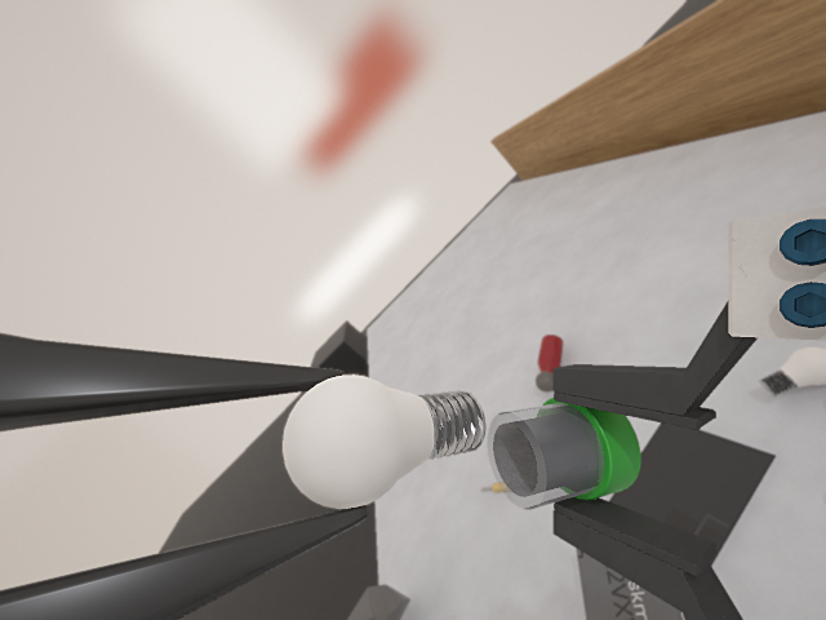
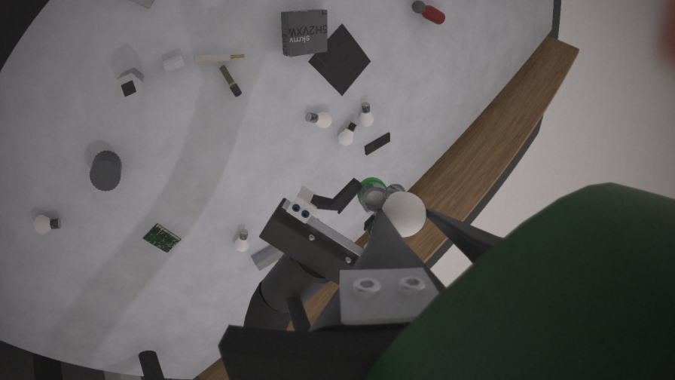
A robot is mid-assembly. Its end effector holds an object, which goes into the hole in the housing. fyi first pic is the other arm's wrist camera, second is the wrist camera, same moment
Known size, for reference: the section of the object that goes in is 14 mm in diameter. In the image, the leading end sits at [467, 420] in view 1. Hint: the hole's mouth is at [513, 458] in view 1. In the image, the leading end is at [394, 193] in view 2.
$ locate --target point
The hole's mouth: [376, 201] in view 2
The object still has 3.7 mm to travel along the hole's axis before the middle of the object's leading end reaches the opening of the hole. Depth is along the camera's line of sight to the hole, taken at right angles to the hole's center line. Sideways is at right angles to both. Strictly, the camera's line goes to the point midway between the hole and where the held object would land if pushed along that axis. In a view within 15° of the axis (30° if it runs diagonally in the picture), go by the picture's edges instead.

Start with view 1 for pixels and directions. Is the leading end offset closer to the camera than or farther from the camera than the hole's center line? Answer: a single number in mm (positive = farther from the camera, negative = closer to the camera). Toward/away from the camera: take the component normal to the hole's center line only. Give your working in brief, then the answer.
View 1: leading end at [467, 420], hole at [513, 458]
View 2: leading end at [394, 193], hole at [376, 201]
Let g be the gap along the axis, d the offset away from view 1's camera, and s the offset downward in view 1
s ≈ -9.7 mm
In view 1 it looks 7.6 mm out along the axis: 0.82 g + 0.57 d + 0.04 s = 7.6
In view 2 it looks 0.3 mm out along the axis: 0.32 g - 0.75 d - 0.58 s = 0.3
Solving: g = 3.7 mm, d = 8.7 mm
Answer: 8.7

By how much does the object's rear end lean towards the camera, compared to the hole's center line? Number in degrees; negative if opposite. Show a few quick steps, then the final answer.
Leading end at [467, 420]
30 mm back along its center line: [345, 438]
If it were straight, that would be at [340, 441]
The difference has a component of 4.5 px closer to the camera
At about 1.08 px/mm, that's 4.5 / 1.08 = 4.2 mm
Its rear end leans asin(4.2 / 30) = 8° that way, so its leading end points farther from the camera
Answer: 8

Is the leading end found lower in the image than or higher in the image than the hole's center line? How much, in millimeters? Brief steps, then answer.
Leading end at [467, 420], hole at [513, 458]
Gap along the axis ≈ 3.7 mm
Pushed straight in, it lands at [481, 417]
Its miss has a component of 46.6 px up in the image
Scale that way ≈ 4.78 px/mm
Offset = 46.6 / 4.78 = 9.7 mm
Answer: 9.7 mm higher
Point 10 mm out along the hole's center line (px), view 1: [472, 468]
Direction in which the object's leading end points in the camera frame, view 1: [0.86, 0.03, 0.51]
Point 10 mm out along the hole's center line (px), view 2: [378, 206]
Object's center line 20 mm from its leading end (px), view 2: [400, 206]
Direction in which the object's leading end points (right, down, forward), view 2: [0.03, -0.38, 0.92]
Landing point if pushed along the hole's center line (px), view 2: [393, 191]

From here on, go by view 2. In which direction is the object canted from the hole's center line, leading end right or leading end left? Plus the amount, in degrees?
6° right

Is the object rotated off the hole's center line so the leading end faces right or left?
Right
